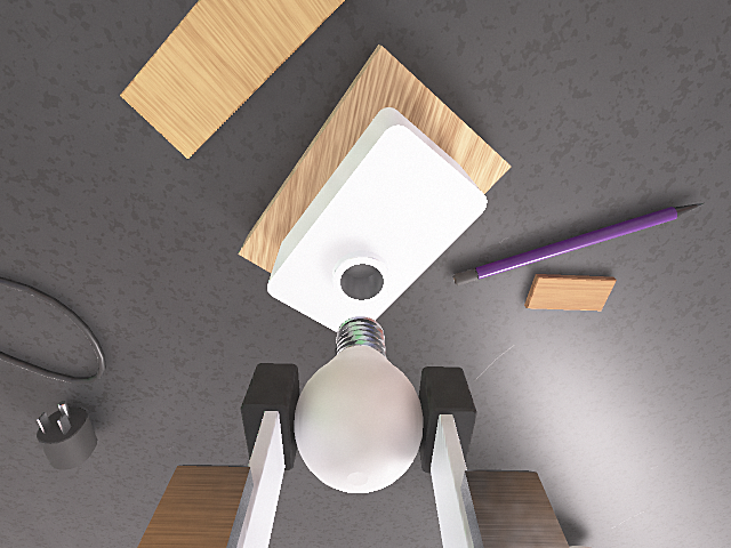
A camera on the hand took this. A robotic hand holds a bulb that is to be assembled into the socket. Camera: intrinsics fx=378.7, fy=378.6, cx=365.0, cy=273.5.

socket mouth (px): (362, 282)
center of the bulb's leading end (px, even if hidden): (360, 334)
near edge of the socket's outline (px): (361, 263)
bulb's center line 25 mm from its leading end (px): (359, 386)
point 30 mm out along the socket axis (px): (364, 331)
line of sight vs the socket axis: 34°
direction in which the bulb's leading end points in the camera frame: [0.00, -0.46, 0.89]
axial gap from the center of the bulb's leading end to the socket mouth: 27.2 mm
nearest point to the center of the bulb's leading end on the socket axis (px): (363, 326)
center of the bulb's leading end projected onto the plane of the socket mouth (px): (359, 290)
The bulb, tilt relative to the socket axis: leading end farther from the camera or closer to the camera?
farther
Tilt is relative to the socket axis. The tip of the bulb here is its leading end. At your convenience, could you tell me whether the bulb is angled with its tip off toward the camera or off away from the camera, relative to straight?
Away
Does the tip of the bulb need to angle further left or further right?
Further left
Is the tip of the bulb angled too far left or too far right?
Too far right
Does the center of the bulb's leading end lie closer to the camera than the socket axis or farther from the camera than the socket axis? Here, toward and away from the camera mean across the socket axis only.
farther
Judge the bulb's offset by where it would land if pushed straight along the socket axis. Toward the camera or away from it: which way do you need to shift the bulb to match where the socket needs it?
Toward
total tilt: 6°
